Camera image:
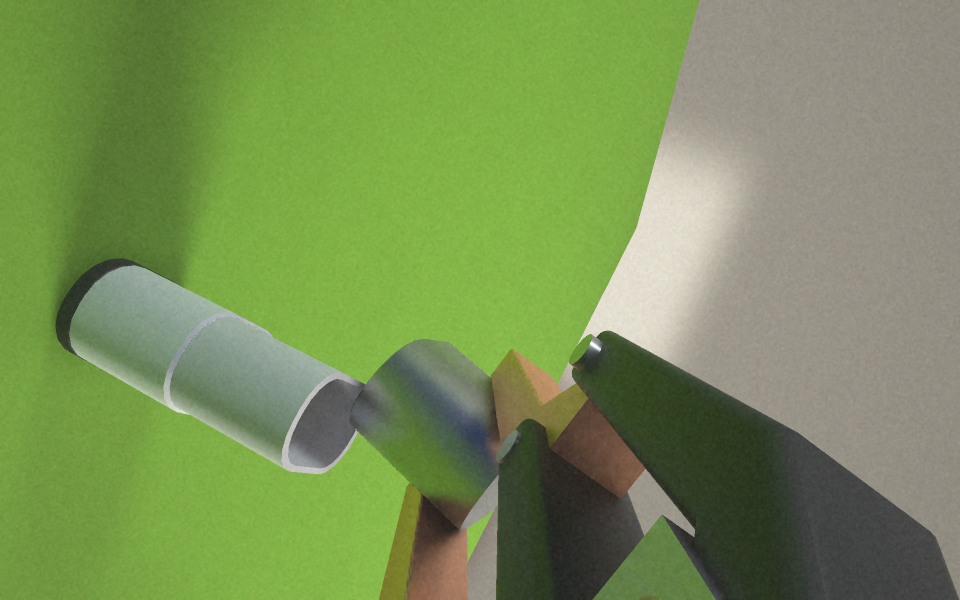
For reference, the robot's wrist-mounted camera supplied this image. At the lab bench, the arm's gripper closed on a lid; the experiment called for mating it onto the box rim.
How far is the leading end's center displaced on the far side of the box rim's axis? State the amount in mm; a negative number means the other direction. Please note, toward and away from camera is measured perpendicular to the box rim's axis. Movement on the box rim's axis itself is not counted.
16
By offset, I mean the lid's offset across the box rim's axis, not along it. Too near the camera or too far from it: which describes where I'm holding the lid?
Too far from it.
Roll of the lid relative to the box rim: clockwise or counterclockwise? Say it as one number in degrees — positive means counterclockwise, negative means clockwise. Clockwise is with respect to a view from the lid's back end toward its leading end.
13.6
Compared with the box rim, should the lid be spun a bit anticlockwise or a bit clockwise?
clockwise
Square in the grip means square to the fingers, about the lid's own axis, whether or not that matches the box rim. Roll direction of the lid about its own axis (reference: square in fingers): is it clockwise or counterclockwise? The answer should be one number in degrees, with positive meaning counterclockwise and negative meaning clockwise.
0.0
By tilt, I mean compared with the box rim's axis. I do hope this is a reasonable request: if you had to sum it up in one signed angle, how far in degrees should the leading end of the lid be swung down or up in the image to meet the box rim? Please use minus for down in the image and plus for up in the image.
-14.5°
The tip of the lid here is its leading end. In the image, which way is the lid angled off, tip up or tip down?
Tip up
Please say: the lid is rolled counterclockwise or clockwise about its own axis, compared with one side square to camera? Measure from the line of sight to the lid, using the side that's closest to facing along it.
counterclockwise
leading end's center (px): (404, 382)
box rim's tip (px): (330, 425)
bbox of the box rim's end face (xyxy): [282, 373, 370, 474]
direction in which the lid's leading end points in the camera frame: [-0.74, -0.59, 0.32]
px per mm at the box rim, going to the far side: 2.2
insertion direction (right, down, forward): [-0.88, -0.39, 0.27]
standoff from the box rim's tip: 3 mm
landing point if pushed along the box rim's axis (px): (390, 375)
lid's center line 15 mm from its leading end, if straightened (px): (467, 414)
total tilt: 14.5°
